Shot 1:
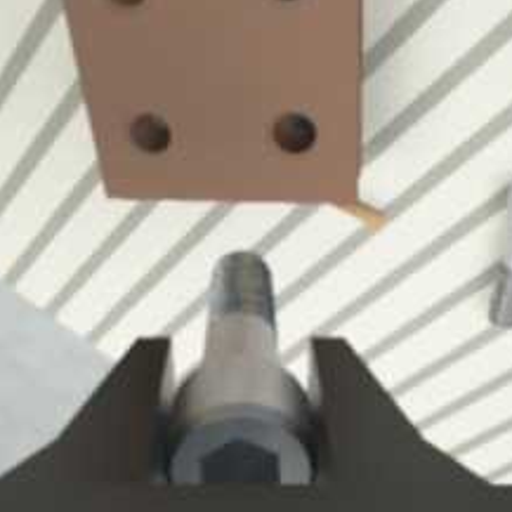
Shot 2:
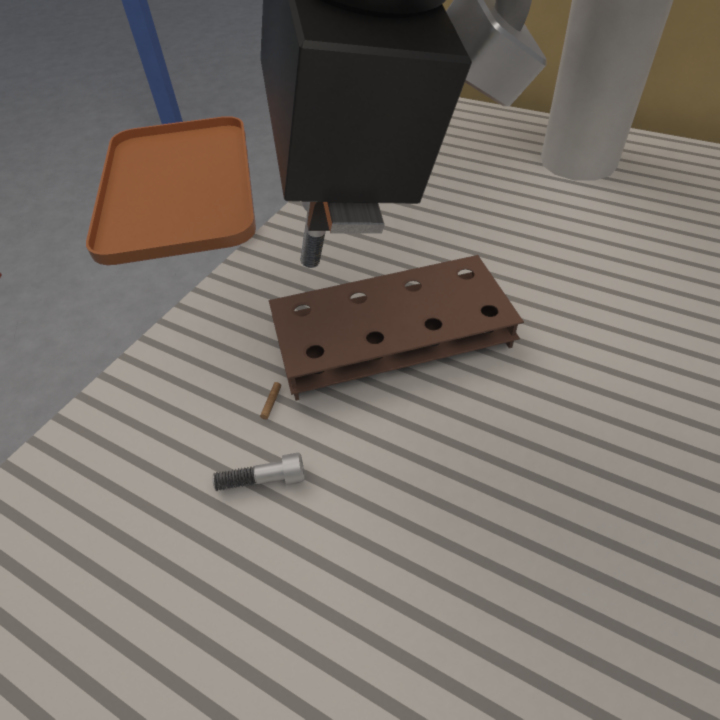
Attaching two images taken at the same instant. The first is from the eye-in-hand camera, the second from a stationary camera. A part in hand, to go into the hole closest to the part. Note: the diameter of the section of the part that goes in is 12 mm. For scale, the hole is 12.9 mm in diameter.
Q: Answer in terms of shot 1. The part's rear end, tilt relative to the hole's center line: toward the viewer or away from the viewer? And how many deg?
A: 14 degrees toward
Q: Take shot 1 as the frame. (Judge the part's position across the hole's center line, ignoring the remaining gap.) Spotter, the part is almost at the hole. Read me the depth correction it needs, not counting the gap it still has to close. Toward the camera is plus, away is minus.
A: -5 mm
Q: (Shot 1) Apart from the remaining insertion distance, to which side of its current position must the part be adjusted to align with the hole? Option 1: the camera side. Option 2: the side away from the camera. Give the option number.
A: 2
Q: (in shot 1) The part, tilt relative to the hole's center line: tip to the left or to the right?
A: Left
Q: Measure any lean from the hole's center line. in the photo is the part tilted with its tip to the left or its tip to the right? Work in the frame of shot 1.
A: left
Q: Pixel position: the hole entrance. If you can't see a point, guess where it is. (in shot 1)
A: (294, 135)
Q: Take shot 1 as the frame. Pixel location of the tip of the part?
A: (241, 277)
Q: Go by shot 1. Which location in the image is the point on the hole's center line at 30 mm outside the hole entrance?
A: (278, 185)
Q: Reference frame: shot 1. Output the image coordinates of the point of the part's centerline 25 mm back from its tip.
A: (241, 343)
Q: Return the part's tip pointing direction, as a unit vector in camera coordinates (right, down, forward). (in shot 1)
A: [0.00, -0.39, 0.92]
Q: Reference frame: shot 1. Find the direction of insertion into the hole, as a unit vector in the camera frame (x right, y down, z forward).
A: [0.19, -0.56, 0.81]
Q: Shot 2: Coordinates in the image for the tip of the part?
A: (309, 261)
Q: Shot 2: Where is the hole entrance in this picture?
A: (314, 350)
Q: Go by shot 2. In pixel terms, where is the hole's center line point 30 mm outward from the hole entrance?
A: (309, 319)
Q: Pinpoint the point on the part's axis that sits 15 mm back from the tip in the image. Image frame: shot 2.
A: (312, 243)
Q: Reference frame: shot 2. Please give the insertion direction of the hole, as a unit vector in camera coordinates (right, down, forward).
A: [0.05, 0.66, 0.75]
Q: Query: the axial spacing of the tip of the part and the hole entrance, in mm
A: 77
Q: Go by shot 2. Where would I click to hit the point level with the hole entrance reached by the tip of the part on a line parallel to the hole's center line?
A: (322, 349)
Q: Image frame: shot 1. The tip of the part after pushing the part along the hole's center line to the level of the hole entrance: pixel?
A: (293, 117)
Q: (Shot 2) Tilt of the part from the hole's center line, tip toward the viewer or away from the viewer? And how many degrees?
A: 11 degrees away
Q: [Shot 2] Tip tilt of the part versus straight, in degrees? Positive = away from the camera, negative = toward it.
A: +11°
